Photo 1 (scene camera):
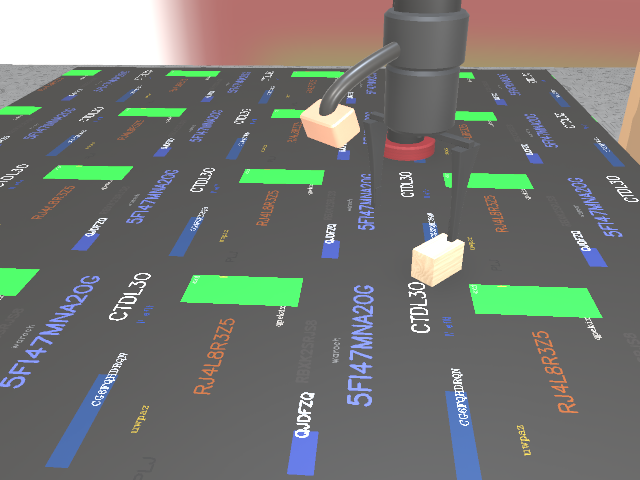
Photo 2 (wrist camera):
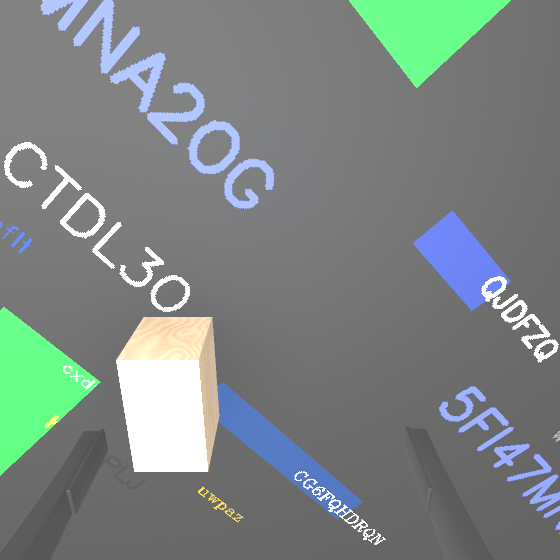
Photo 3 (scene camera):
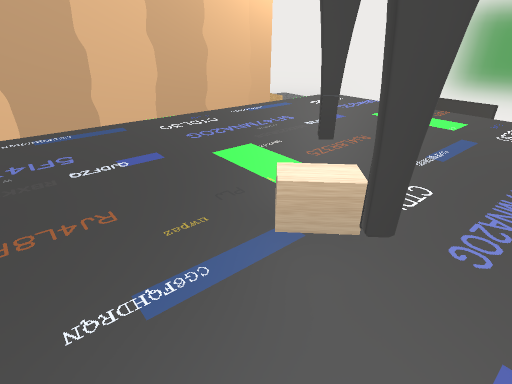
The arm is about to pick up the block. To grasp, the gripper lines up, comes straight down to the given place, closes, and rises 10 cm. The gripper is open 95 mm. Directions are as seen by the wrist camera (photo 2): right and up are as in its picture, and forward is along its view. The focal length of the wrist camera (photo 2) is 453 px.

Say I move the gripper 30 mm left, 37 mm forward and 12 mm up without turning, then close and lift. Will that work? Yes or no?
Yes
